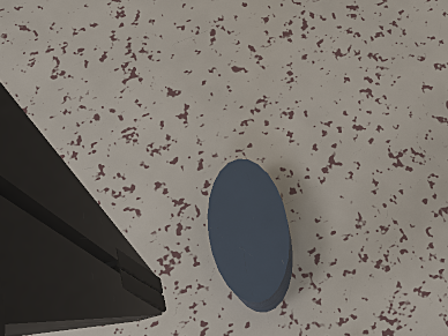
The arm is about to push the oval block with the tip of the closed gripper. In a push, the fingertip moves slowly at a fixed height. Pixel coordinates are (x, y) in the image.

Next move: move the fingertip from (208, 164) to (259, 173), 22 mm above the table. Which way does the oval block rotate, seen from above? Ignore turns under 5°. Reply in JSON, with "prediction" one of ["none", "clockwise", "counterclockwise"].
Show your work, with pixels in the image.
In the image, it goes mostly right.
The center of mass is at (252, 237).
The push's line passes above the center of mass.
Pushing right, above the center of mass, turns it clockwise.
Answer: {"prediction": "clockwise"}
